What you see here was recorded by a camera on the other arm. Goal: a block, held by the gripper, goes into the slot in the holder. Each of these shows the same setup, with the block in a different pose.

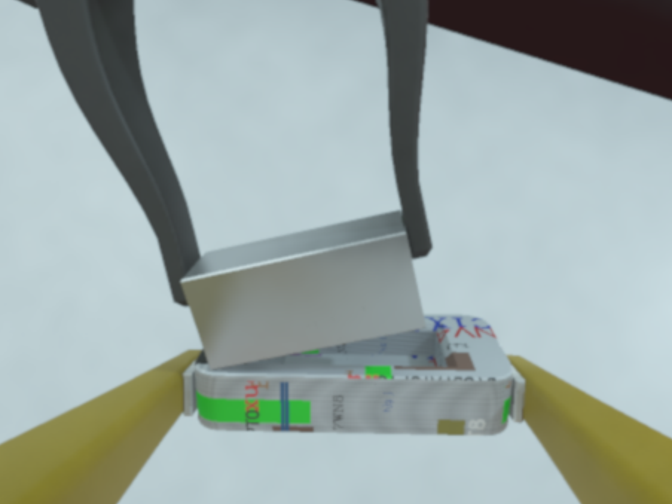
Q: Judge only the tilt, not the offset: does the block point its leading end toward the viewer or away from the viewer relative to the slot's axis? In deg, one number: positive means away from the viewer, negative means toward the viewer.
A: +1
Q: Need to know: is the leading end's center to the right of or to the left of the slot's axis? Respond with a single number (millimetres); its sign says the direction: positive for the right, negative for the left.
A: -5.1
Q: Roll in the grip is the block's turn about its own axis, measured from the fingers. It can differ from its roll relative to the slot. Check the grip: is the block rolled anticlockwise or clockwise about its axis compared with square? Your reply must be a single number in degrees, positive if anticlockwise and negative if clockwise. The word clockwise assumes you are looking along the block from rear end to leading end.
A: 0
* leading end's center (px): (320, 330)
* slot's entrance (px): (339, 340)

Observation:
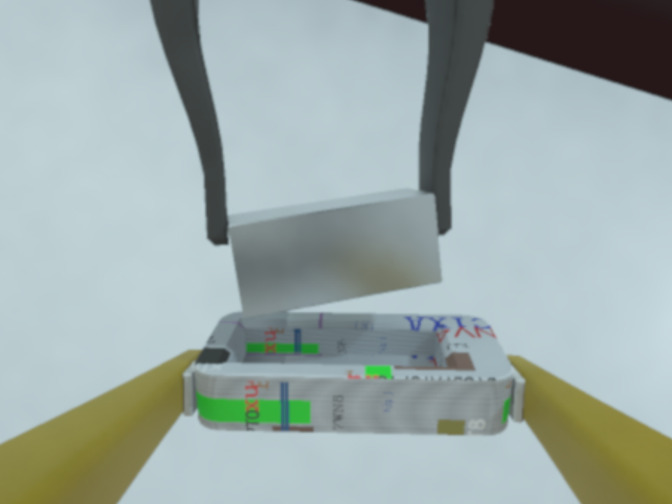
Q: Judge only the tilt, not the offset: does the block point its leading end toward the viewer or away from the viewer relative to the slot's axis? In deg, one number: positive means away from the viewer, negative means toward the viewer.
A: -4
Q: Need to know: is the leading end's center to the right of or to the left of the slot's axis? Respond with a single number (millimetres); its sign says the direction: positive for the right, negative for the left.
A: -0.3
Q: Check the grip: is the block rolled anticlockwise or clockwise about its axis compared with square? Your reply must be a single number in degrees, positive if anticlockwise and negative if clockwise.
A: +1
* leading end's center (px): (338, 290)
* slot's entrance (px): (339, 340)

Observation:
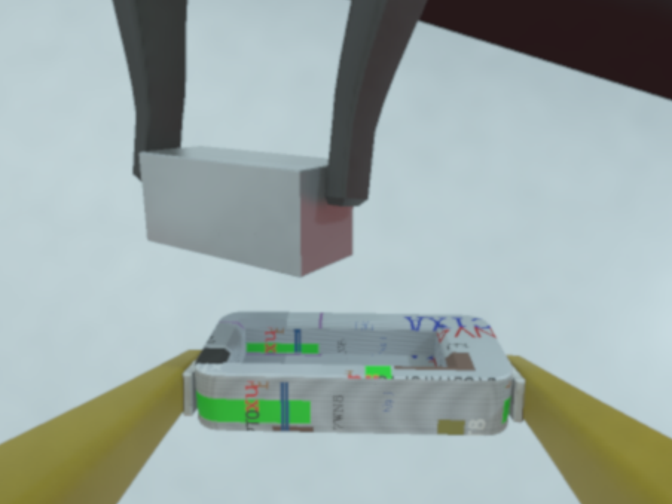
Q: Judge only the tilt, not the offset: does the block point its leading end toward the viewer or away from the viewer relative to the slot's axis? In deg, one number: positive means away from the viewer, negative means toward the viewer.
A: 0
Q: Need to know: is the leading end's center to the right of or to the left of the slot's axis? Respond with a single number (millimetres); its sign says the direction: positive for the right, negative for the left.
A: -24.7
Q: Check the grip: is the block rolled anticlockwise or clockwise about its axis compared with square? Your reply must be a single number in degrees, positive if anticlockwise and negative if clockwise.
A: -6
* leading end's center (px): (246, 248)
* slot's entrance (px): (339, 340)
